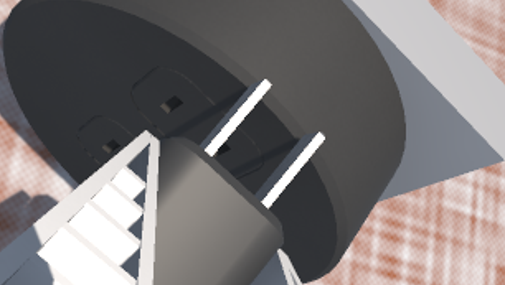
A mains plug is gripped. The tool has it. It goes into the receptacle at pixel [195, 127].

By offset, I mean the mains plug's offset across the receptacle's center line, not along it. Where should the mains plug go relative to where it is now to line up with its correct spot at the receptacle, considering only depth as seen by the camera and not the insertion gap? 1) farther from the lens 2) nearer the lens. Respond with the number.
1

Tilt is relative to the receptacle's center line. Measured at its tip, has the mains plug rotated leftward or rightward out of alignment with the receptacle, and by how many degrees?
Rightward, 3°

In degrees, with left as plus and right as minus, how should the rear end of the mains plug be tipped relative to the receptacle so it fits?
-3°

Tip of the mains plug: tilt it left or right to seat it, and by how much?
Left by 3°

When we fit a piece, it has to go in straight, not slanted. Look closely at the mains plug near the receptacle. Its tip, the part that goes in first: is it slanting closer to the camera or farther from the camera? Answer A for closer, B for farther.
A

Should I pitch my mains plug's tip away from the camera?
Yes.

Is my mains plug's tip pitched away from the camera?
No.

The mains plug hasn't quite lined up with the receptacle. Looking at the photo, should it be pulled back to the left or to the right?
It should be pulled back to the left.

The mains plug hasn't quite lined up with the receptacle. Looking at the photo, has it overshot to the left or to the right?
It has overshot to the right.
